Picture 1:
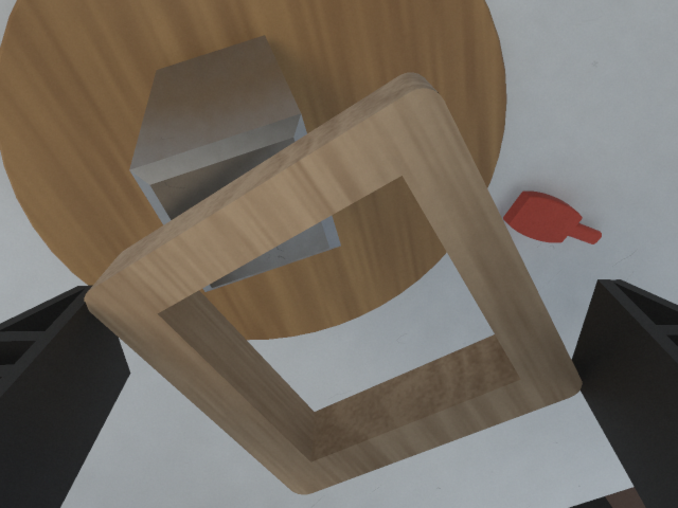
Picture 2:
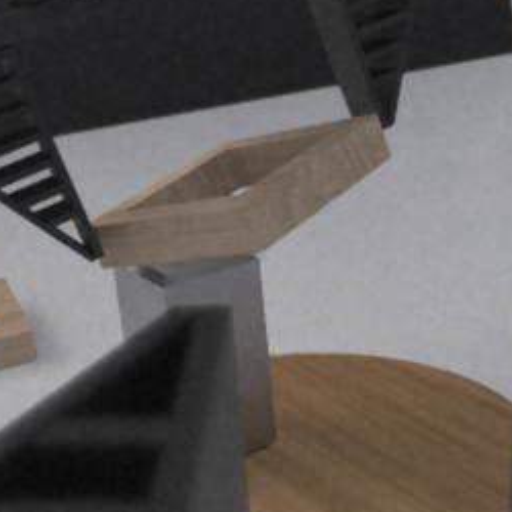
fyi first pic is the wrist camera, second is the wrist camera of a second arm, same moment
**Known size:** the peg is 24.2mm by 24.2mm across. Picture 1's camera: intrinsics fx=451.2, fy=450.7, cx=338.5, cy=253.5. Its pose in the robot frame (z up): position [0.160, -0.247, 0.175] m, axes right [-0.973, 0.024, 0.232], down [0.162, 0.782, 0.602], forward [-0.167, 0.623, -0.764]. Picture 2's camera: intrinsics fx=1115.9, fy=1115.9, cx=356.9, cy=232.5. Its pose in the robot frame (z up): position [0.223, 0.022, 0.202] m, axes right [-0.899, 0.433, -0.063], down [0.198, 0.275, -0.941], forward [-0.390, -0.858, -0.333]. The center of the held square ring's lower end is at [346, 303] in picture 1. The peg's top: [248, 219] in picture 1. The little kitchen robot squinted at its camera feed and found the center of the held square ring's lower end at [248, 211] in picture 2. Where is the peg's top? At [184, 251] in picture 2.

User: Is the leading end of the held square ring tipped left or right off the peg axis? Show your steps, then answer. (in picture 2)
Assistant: Leading end at [248, 211]
10 mm back along its center line: [231, 169]
If it were straight, that would be at [243, 167]
The difference has a component of 12.4 px left
At about 4.68 px/mm, that's 12.4 / 4.68 = 2.6 mm
Its rear end leans asin(2.6 / 10) = 15° that way, so its leading end points right
Answer: Right

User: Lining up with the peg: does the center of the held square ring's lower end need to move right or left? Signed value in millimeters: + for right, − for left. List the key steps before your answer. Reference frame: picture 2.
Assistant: Leading end at [248, 211], peg at [184, 251]
Gap along the axis ≈ 9.9 mm
Pushed straight on, it lands at [252, 254]
Its miss has a component of 67.8 px right
Scale that way ≈ 4.53 px/mm
Offset = 67.8 / 4.53 = 15.0 mm
Answer: -15.0

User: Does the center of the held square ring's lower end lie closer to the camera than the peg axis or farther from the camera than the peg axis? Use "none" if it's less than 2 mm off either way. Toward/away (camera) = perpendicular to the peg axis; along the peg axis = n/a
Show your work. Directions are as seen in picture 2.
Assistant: Picture 2: leading end at [248, 211], peg at [184, 251]
Picture 1: leading end at [346, 303], peg at [248, 219]
Let g be the gap along the axis, d the offset away from picture 2's camera, and s the offset to the right in picture 2
s ≈ 15.0 mm
In picture 2 it looks 6.8 mm out along the axis: 0.94 g + 0.33 d - 0.01 s = 6.8
In picture 1 it looks 14.3 mm out along the axis: 0.55 g - 0.81 d + 0.22 s = 14.3
Solving: g = 9.8 mm, d = -6.9 mm
Answer: Closer

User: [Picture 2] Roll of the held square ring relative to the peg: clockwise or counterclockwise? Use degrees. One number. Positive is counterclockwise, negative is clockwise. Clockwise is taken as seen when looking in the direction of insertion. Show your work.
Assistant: Across its leading end, its midline runs from [174, 262] to [312, 167]
Matched to the peg, that would run from [153, 262] to [333, 165]
So it's rolled about 18° counterclockwise
Answer: +18

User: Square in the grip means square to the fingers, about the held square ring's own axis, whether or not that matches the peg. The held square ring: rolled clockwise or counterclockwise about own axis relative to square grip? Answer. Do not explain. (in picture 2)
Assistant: Counterclockwise

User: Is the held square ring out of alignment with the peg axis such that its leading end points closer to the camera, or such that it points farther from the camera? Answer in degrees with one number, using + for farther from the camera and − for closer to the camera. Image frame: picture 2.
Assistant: -4

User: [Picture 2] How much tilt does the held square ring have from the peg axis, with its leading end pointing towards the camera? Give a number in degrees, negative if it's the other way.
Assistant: +4
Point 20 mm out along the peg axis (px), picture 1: [262, 314]
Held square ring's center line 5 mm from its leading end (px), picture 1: [346, 324]
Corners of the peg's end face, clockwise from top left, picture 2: [122, 252], [200, 229], [246, 250], [165, 275]
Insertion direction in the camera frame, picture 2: [0.06, 0.94, 0.33]
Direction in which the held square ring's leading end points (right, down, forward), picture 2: [0.33, 0.90, 0.29]
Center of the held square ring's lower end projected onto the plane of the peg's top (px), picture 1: [332, 262]

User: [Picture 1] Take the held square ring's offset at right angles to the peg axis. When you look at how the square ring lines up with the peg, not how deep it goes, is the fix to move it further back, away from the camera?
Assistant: No

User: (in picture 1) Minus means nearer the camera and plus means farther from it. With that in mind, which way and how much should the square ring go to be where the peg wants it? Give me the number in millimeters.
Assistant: -12.4 mm

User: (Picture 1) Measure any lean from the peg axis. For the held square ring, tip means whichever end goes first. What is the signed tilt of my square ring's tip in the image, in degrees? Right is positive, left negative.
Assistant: 12°

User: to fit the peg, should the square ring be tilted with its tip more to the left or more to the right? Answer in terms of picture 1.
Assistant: left
